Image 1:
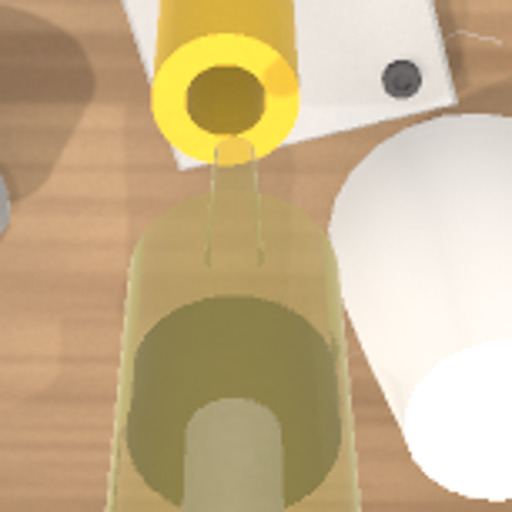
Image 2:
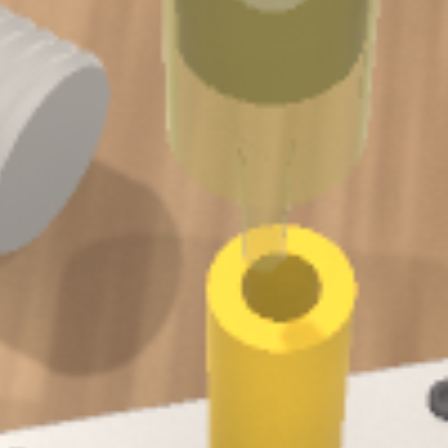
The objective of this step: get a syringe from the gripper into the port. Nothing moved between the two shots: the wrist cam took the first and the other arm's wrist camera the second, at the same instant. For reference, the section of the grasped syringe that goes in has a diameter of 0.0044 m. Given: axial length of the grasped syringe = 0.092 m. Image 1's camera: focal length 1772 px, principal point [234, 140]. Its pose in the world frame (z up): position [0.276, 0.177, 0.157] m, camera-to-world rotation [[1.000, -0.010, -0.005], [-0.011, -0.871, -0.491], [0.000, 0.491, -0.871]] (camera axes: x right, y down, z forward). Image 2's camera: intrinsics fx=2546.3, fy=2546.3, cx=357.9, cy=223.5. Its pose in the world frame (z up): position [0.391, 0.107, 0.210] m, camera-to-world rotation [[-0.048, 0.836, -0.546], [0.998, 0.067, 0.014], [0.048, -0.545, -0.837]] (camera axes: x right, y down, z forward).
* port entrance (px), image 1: [225, 100]
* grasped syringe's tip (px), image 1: [234, 154]
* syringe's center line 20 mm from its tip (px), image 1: [234, 287]
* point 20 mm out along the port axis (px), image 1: [224, 222]
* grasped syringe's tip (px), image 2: [263, 253]
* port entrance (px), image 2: [281, 287]
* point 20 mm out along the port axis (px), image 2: [287, 157]
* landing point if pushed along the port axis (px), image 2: [261, 293]
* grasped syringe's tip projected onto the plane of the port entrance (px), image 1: [234, 117]
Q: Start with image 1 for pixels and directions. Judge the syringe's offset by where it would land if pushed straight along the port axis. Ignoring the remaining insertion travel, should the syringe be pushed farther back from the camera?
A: No.
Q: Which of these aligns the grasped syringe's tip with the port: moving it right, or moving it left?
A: left
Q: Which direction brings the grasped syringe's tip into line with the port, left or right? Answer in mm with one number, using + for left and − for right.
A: 0.8
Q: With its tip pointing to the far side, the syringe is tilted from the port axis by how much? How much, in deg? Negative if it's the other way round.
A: 0
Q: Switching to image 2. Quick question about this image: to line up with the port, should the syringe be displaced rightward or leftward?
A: It should be displaced rightward.
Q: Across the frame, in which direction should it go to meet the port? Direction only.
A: right
